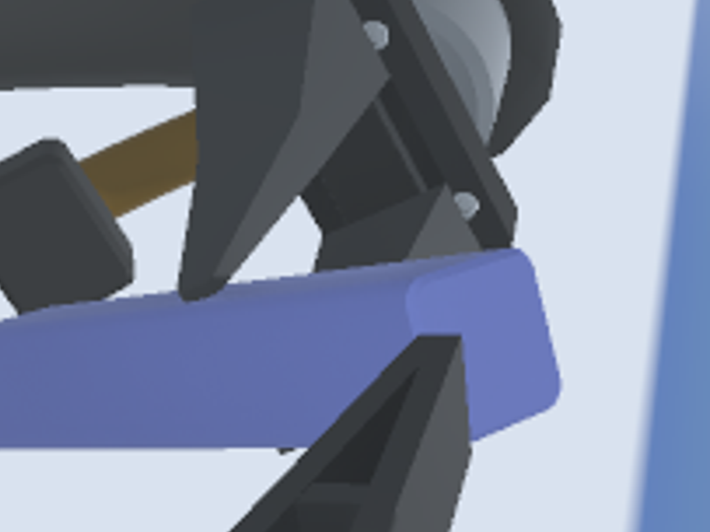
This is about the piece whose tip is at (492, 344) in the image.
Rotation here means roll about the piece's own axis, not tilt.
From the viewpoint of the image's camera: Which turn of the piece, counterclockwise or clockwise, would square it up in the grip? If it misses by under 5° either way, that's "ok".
Counterclockwise
